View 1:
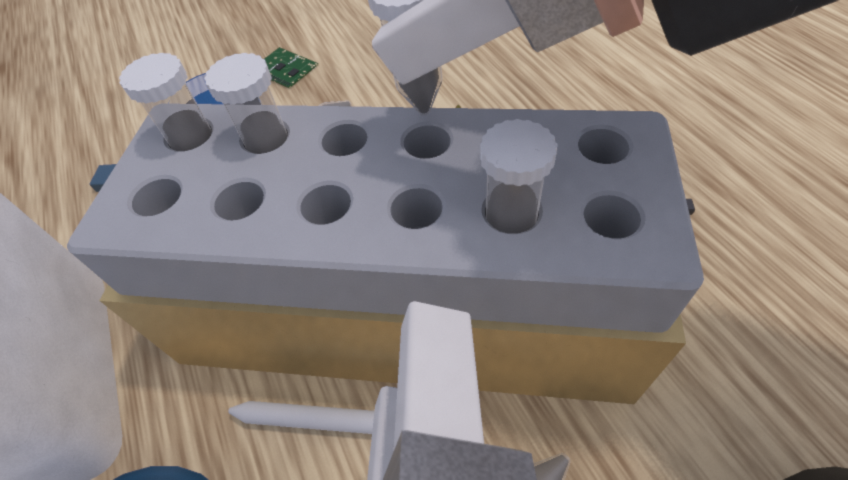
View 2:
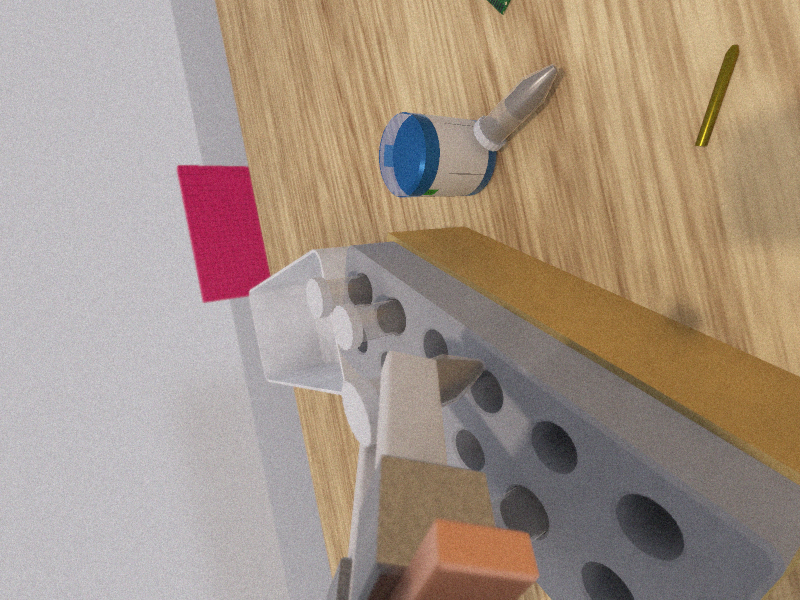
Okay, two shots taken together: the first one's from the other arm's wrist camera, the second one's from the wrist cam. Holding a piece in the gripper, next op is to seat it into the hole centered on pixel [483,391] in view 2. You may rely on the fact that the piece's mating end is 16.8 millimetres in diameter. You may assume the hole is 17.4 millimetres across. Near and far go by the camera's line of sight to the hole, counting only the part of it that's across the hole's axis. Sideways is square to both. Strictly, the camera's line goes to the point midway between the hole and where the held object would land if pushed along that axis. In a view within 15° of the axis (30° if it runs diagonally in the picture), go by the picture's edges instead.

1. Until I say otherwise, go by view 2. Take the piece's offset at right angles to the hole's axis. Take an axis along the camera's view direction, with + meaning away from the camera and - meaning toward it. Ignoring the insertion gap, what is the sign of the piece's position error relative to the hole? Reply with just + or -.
-
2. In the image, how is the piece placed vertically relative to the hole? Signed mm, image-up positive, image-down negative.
+9.4 mm
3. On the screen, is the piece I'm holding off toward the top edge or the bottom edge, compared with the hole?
top
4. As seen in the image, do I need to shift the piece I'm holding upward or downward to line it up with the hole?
downward
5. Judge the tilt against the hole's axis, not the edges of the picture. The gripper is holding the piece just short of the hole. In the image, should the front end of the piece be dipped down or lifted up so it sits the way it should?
down
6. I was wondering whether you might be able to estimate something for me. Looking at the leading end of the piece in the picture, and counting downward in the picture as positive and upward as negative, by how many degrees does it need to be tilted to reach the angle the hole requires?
+2°
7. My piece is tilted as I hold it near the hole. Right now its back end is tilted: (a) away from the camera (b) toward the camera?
a
